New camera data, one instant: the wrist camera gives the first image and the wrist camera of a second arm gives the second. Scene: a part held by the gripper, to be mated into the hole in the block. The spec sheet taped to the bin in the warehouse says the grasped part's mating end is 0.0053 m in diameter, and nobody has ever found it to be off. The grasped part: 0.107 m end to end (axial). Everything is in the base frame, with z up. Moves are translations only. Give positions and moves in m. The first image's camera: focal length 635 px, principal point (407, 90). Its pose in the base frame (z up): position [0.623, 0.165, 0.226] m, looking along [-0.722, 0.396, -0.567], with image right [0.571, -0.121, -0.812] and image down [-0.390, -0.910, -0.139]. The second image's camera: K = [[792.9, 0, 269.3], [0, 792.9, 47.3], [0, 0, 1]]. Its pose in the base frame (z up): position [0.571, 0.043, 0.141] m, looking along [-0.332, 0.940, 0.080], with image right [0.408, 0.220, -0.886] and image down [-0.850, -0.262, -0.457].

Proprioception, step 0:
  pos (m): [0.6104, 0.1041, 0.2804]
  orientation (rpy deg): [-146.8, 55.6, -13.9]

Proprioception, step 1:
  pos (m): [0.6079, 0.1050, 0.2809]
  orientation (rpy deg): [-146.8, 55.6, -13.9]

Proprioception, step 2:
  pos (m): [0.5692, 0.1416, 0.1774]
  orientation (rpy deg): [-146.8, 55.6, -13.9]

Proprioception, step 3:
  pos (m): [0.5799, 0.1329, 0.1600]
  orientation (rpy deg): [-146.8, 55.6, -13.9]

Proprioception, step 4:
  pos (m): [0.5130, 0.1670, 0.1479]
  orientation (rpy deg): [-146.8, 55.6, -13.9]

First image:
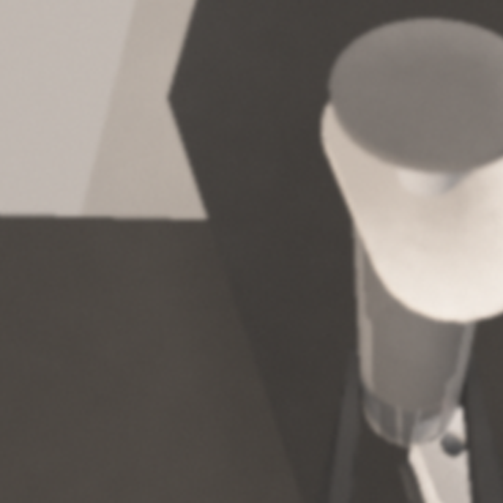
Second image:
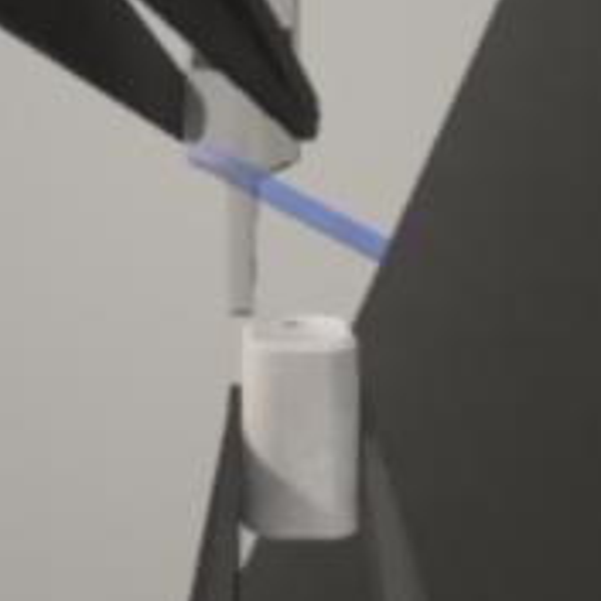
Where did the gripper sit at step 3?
[0.5799, 0.1329, 0.1600]

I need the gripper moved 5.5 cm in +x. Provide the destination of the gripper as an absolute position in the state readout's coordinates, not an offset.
[0.5680, 0.1670, 0.1479]
